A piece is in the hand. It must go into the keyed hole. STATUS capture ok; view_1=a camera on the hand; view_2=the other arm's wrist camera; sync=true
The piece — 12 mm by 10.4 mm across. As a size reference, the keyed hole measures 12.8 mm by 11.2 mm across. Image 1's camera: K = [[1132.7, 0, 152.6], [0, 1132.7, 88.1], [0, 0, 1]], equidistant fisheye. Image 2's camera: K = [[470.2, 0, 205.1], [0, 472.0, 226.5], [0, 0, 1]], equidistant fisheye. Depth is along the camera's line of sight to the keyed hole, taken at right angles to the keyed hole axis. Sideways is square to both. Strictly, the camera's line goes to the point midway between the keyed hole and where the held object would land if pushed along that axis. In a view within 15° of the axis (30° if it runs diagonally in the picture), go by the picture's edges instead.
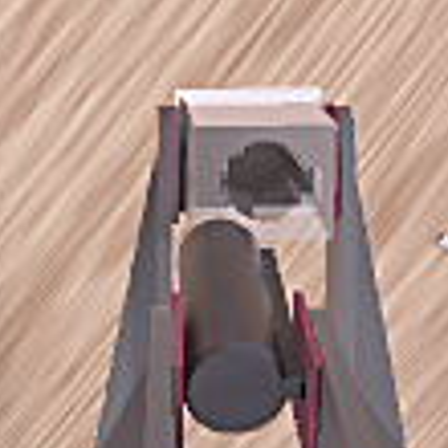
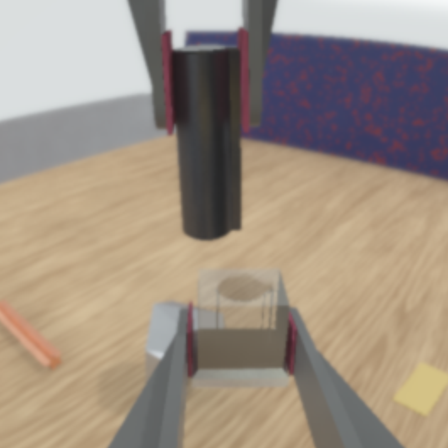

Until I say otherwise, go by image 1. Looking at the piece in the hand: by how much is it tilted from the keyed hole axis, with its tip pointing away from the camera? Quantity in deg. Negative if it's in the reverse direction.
-3
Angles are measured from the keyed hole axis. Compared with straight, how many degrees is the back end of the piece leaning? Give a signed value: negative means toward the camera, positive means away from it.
+3°
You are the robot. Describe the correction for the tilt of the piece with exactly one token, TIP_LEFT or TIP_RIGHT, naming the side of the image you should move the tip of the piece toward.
TIP_LEFT
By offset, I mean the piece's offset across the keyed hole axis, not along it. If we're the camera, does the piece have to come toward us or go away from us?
toward us
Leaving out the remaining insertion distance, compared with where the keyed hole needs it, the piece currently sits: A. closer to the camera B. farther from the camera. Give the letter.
B
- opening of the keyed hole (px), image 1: [265, 183]
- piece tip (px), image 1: [218, 255]
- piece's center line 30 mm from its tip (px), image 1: [232, 363]
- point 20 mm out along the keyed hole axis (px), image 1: [285, 223]
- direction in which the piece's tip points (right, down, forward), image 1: [0.01, -0.23, 0.97]
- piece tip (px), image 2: [207, 229]
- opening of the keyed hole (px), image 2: [241, 286]
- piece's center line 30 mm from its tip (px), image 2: [201, 81]
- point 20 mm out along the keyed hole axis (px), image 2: [244, 203]
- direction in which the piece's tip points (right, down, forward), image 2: [0.04, 0.89, 0.46]
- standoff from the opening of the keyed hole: 16.4 mm
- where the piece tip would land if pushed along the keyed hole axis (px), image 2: [207, 298]
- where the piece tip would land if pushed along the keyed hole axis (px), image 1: [208, 220]
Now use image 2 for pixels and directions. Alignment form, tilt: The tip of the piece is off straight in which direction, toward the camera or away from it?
The tip is off straight by 4° away from the camera.
